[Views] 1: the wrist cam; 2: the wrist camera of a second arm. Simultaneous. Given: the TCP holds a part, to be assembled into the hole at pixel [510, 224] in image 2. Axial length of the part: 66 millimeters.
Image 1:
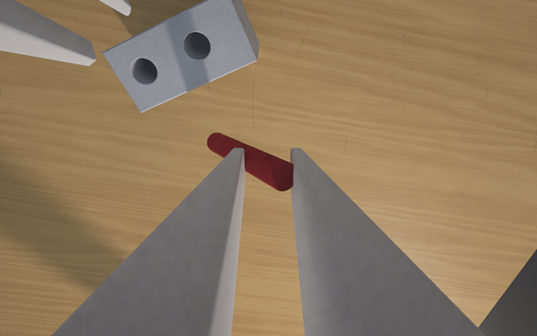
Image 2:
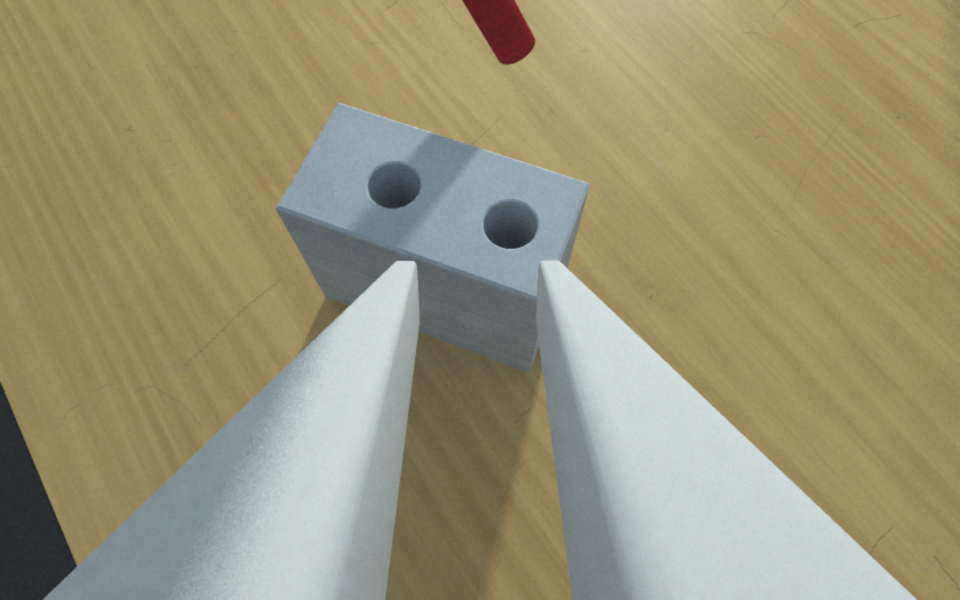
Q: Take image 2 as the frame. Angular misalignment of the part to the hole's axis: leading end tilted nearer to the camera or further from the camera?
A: nearer

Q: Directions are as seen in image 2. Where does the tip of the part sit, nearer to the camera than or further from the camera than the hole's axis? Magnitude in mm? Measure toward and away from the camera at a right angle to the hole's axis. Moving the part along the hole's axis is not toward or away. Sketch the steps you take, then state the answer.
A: Image 2: leading end at (516, 49), hole at (510, 224)
Image 1: leading end at (216, 142), hole at (144, 71)
Let g be the gap along the axis, d the offset away from image 2's camera, and s the offset to the right in image 2
s ≈ -1.2 mm
In image 2 it looks 39.7 mm out along the axis: 0.49 g + 0.87 d + 0.01 s = 39.7
In image 1 it looks 43.5 mm across the axis (down is positive): 0.99 d + 0.14 s = 43.5
Solving: g = 2.7 mm, d = 44.1 mm
Final answer: further, 44.1 mm

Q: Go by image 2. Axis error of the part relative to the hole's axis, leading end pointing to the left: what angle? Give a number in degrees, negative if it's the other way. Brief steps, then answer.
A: Leading end at (516, 49)
10 mm back along its center line: (496, 14)
If it were straight, that would be at (518, 14)
The difference has a component of 22.2 px to the left
At about 4.63 px/mm, that's 22.2 / 4.63 = 4.8 mm
Its tail end leans asin(4.8 / 10) = 29° that way, so its leading end points to the right
Final answer: -29
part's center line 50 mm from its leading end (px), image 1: (262, 165)
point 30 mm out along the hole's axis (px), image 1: (117, 90)
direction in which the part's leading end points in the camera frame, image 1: [-0.45, -0.23, 0.86]
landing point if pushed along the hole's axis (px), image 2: (515, 57)
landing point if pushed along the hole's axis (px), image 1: (217, 140)

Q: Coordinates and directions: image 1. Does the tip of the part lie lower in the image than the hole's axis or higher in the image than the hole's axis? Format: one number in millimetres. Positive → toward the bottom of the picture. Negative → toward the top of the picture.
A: 32.8
